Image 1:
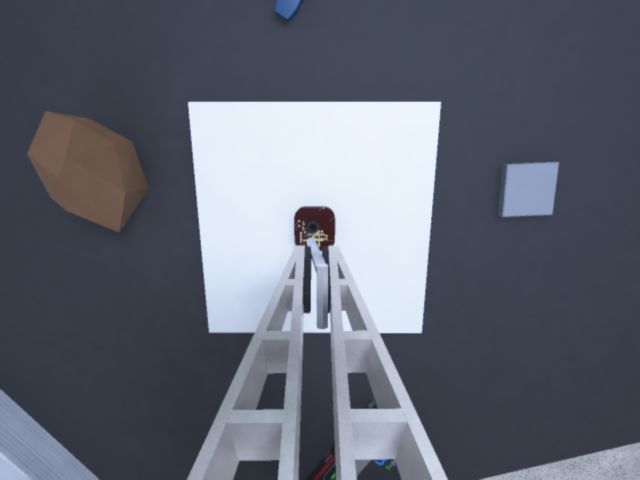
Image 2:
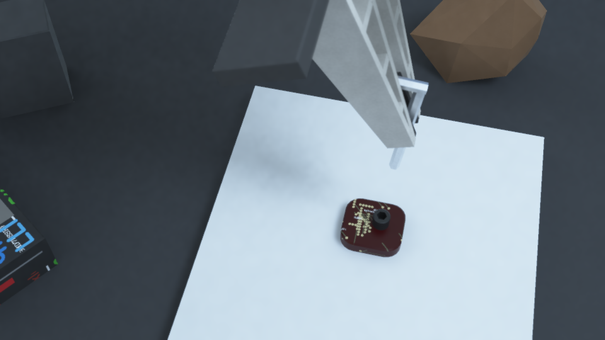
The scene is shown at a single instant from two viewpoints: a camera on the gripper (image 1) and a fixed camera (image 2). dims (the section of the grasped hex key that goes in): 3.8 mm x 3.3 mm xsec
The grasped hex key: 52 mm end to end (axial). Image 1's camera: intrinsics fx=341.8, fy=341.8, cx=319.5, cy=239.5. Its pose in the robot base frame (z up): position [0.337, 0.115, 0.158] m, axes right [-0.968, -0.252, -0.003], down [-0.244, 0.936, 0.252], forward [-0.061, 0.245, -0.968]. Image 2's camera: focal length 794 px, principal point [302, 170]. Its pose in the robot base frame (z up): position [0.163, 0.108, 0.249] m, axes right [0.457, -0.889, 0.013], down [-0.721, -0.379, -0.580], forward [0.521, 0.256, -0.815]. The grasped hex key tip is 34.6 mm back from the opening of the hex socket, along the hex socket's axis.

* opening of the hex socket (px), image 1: [312, 227]
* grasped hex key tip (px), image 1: [310, 241]
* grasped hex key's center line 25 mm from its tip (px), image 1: [315, 253]
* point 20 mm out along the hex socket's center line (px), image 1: [312, 236]
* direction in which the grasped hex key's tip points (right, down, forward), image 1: [-0.09, -0.17, 0.98]
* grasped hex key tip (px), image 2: [393, 165]
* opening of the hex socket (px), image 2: [381, 215]
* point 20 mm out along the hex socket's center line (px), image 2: [386, 187]
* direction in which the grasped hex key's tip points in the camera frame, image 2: [-0.07, 0.48, 0.87]
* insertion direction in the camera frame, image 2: [-0.01, 0.58, 0.81]
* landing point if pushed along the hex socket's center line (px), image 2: [384, 215]
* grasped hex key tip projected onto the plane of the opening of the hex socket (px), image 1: [312, 225]

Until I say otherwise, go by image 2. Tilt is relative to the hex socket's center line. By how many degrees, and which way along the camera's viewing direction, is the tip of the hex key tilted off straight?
6° away from the camera

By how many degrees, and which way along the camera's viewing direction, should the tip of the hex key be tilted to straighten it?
6° toward the camera

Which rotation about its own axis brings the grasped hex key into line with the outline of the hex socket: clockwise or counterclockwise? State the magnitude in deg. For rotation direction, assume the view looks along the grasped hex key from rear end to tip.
Hard to tell from this view: somewhere between 12° clockwise and 17° counterclockwise. I'd look again from closer, or from another side.

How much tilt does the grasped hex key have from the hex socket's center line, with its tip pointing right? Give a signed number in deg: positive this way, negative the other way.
-4

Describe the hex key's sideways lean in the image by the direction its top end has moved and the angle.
Right, 4°

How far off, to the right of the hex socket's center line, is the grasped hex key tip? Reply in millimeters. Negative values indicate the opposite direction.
1
